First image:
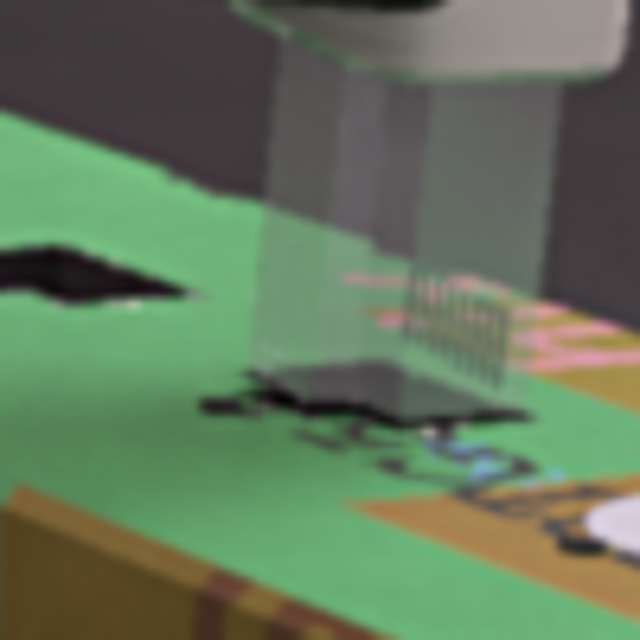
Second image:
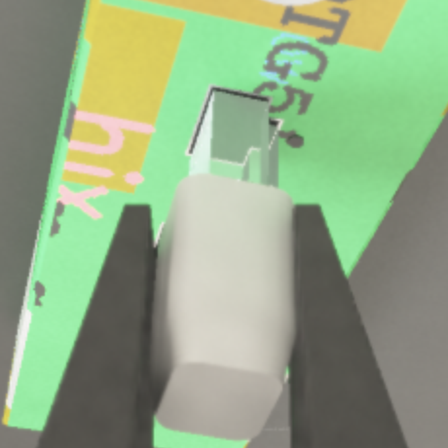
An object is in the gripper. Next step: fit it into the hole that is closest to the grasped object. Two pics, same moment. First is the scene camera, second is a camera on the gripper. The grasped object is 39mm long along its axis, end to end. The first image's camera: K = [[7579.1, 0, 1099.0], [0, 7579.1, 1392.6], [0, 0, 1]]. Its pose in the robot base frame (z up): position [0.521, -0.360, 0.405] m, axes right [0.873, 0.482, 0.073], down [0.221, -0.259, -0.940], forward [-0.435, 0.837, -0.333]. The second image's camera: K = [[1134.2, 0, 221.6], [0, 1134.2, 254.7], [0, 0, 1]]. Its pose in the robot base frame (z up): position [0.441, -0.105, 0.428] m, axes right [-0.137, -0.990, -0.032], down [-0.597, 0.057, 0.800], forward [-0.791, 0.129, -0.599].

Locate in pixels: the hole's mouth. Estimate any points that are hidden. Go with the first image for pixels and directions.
[388, 395]

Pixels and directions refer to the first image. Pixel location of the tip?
[386, 381]

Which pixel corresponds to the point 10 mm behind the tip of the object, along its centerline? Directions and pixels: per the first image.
[410, 155]

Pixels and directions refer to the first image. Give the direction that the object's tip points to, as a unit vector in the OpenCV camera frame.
[-0.14, 0.92, 0.38]

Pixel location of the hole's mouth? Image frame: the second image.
[227, 126]

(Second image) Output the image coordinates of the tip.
[228, 130]

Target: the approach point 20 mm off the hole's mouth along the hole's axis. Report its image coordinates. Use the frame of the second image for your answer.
[222, 261]

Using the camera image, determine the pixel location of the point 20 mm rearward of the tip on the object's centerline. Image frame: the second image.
[223, 256]

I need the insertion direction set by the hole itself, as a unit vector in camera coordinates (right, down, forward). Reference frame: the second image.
[0.03, -0.80, 0.60]

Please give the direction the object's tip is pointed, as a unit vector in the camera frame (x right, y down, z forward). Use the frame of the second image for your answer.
[0.03, -0.75, 0.66]

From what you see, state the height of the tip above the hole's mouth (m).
0.0006

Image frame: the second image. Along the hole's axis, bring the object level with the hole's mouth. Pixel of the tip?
[228, 127]

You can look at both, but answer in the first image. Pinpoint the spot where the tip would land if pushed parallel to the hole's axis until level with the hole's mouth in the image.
[385, 395]

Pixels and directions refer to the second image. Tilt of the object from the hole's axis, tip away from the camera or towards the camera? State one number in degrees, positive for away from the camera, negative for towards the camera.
5
